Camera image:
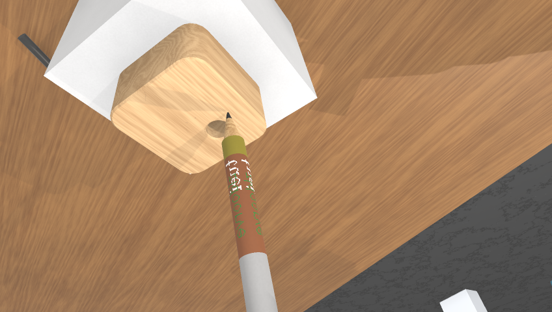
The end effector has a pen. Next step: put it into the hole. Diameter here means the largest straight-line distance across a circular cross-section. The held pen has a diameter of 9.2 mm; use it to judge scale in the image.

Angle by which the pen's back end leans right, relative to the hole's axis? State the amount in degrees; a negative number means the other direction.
3
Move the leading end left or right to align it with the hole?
Left
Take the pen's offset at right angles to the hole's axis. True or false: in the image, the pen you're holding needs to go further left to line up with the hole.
True
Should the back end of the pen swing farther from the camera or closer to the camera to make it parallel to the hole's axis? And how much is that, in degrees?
Closer, 6°
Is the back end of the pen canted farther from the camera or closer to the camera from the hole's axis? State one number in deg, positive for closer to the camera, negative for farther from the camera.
-6
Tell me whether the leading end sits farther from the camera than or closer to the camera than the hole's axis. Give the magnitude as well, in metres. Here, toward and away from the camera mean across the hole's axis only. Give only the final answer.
Closer, 0.0108 m
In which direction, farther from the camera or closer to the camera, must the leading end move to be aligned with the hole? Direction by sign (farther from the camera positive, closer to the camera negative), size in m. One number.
0.0108
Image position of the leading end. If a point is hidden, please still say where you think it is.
[227, 113]
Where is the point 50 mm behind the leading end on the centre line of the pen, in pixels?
[245, 215]
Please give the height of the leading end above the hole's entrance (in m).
0.0011 m
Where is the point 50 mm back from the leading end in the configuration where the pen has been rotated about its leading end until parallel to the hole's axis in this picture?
[236, 208]
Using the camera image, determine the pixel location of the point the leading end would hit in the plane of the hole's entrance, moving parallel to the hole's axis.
[227, 111]
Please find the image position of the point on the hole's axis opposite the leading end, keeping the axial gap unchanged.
[218, 132]
